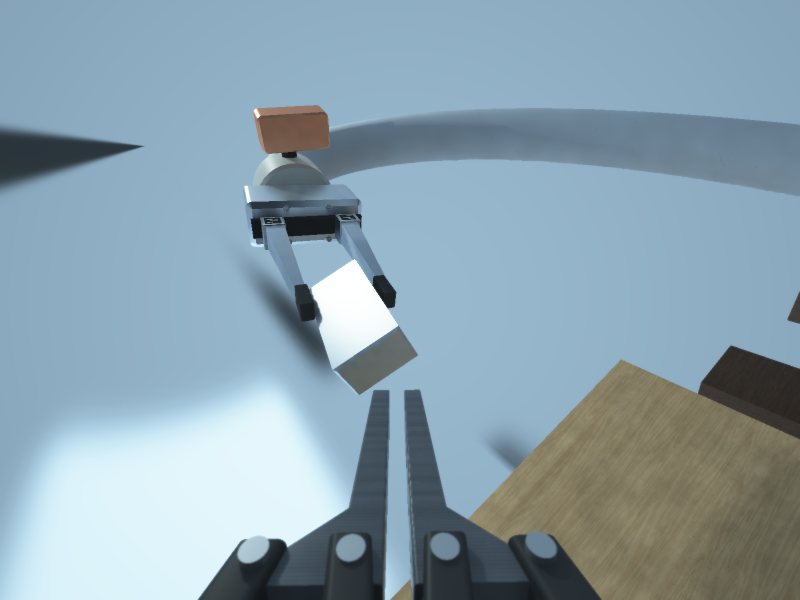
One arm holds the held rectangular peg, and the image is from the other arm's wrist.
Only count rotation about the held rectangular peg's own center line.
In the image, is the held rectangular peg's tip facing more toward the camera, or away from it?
Toward

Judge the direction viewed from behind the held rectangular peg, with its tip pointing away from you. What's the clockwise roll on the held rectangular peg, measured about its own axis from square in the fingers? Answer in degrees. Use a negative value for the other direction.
31.5
